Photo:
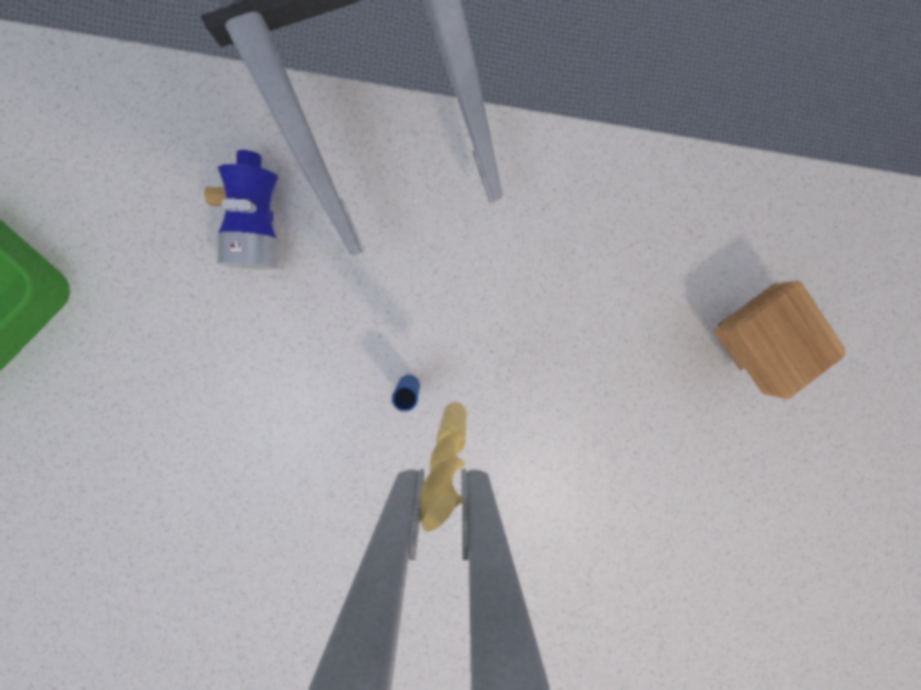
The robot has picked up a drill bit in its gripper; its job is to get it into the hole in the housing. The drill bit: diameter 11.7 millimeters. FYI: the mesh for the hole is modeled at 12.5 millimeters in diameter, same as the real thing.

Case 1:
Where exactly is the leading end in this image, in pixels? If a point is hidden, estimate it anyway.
(455, 413)

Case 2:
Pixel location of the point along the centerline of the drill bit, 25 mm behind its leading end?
(453, 425)

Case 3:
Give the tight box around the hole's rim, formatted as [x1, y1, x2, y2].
[393, 387, 416, 409]

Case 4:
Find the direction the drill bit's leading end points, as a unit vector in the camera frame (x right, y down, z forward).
[0.02, -0.07, 1.00]

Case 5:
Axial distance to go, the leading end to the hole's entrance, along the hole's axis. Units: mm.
Can't tell exactly from nearly end-on: probably 1 to 27 mm. A side view would settle it.

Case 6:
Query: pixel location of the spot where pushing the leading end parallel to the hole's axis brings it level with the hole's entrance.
(452, 404)

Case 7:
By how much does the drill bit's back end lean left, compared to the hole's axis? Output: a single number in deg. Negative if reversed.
5

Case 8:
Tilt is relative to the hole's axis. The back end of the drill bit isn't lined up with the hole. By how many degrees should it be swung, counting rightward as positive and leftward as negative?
+5°

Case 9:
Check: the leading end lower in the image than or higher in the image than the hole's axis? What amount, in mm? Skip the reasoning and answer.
3.6 mm lower

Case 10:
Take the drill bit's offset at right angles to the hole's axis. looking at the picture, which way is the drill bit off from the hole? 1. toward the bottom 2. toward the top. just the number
1

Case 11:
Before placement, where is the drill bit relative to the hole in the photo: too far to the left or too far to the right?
It's too far to the right.

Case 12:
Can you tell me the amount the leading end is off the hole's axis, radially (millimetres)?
26.6
